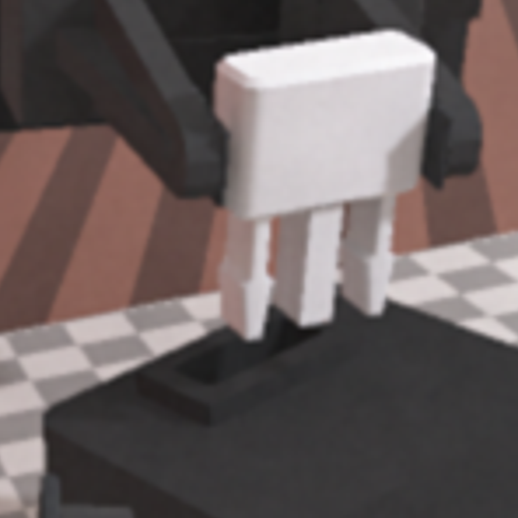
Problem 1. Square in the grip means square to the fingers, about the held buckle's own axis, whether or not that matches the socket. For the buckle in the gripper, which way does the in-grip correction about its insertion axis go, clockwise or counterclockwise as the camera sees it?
clockwise
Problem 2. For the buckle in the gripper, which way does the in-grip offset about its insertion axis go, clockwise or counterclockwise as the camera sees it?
counterclockwise
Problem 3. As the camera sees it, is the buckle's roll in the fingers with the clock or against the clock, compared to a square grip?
against the clock
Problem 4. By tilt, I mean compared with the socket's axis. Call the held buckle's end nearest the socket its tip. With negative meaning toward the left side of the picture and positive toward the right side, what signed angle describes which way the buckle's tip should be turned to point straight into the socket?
+3.8°
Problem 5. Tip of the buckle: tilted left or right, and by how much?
Left by 3.8°
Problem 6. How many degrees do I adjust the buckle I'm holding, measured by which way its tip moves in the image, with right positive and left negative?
3.8°
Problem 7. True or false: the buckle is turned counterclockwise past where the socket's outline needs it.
False
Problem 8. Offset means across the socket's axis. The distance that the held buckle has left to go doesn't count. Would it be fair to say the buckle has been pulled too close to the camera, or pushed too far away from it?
pulled
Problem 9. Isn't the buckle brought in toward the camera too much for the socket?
Yes
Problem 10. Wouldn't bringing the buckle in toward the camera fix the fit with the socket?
No
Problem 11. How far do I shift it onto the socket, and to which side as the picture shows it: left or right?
7.2 mm to the left
